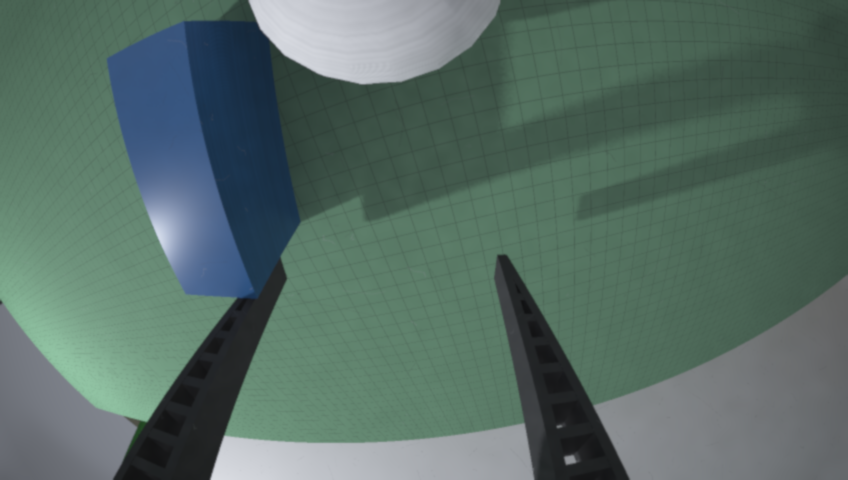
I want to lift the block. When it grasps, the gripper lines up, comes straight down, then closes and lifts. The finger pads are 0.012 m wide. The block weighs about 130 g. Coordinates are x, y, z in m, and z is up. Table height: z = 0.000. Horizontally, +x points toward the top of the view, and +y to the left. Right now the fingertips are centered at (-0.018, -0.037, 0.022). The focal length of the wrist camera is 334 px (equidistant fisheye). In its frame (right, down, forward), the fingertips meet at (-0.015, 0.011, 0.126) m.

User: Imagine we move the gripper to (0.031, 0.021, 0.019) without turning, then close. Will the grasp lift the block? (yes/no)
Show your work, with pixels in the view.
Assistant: Open fingertips: (147, 161) and (328, 136)
Their height above the table: 0.019 m
Way in: clear.
The fingers overlap it by 0.031 m from their tips.
Width at the pads: 0.032 m
Once gripped, the pads press on it head-on.
Weight: about 130 g
Center of mass: (214, 154), 0.001 m horizontally from the middle of where it's gripped
The pads can hold that.
Answer: yes

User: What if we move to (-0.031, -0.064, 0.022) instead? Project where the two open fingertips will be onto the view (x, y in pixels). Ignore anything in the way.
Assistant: (350, 293) and (551, 290)

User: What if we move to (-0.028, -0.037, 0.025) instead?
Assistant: (287, 289) and (493, 289)

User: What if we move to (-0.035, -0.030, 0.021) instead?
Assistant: (278, 295) and (472, 297)
